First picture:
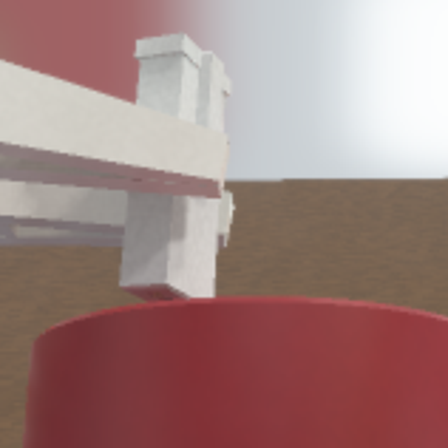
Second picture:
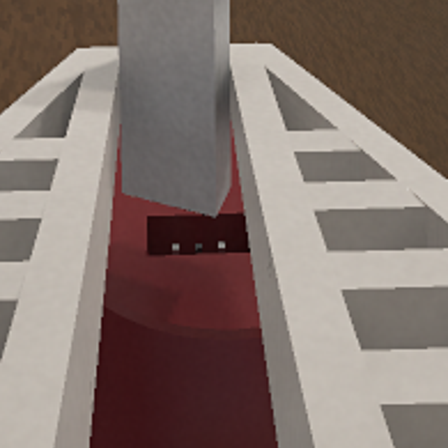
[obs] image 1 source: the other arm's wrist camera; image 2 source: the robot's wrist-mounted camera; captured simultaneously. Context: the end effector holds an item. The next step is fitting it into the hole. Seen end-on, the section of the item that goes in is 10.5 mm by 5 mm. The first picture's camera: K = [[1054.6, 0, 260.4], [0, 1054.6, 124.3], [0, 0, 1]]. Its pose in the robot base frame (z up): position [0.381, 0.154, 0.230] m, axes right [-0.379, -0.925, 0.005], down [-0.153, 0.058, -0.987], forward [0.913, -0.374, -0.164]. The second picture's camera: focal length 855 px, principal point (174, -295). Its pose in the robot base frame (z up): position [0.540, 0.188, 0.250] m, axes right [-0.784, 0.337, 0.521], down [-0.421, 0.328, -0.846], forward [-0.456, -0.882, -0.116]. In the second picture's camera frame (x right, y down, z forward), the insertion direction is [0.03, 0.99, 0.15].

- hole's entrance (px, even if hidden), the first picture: (176, 358)
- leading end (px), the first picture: (167, 300)
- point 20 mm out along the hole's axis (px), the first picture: (182, 160)
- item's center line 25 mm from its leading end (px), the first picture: (184, 71)
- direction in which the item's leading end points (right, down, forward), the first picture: [-0.04, 0.92, -0.39]
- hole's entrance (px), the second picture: (198, 233)
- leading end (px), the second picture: (176, 192)
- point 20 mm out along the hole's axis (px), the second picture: (193, 63)
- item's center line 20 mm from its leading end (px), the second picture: (174, 12)
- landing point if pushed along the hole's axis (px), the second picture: (178, 243)
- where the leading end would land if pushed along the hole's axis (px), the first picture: (165, 362)
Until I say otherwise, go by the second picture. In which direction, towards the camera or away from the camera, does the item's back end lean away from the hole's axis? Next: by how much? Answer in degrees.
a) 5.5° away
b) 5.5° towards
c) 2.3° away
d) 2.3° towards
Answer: c
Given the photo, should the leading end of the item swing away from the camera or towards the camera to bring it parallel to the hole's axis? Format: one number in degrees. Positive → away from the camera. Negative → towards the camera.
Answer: 2.3
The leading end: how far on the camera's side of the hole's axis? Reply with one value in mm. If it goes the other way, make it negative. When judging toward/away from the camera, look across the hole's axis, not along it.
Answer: 1.2
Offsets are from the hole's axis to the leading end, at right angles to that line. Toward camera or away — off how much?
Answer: 1.2 mm toward the camera.
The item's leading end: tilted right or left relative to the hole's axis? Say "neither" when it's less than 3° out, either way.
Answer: neither
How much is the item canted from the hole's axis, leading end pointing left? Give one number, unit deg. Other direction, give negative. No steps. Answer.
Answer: 1.0
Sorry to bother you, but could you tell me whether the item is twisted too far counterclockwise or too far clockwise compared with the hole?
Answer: Clockwise
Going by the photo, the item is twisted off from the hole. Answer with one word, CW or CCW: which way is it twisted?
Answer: CW
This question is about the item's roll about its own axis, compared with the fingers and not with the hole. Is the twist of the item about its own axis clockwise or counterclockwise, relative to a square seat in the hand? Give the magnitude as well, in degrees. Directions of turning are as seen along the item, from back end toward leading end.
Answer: clockwise, 22.2°
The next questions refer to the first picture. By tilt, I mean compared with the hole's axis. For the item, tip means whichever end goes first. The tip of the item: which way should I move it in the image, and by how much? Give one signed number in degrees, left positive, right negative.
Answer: -2.2°
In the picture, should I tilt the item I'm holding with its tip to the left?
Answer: No
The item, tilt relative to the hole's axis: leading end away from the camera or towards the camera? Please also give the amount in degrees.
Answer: away, 1.2°
